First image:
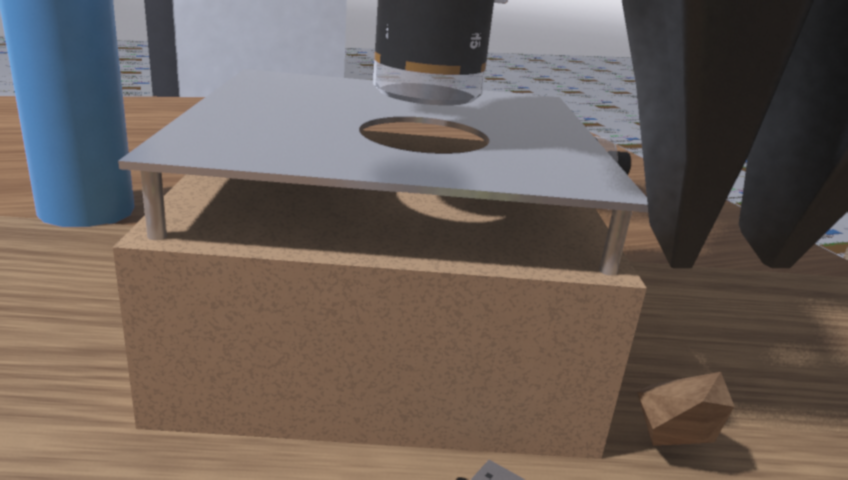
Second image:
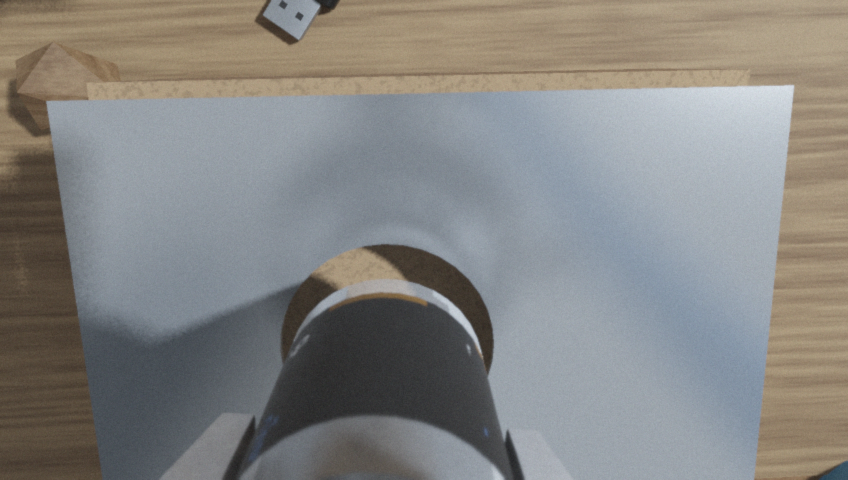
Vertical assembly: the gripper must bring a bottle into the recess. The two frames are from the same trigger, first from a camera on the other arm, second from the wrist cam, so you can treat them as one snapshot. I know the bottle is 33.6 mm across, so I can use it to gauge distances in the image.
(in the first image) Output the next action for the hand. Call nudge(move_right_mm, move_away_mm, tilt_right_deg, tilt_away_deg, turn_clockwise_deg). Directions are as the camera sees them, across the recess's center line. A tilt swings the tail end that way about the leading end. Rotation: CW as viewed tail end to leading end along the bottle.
nudge(0.2, 1.9, 0, 0, 0)
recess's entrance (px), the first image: [424, 133]
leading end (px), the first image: [427, 93]
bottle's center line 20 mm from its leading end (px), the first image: [433, 25]
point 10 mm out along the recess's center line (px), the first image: [427, 102]
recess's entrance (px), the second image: [387, 347]
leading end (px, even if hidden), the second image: [386, 366]
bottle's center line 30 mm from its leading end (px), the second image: [379, 461]
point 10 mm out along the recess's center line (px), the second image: [386, 369]
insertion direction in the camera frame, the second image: [-0.04, -0.23, 0.97]
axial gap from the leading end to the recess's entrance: 13.2 mm
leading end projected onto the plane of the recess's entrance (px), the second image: [388, 338]
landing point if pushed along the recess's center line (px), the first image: [423, 135]
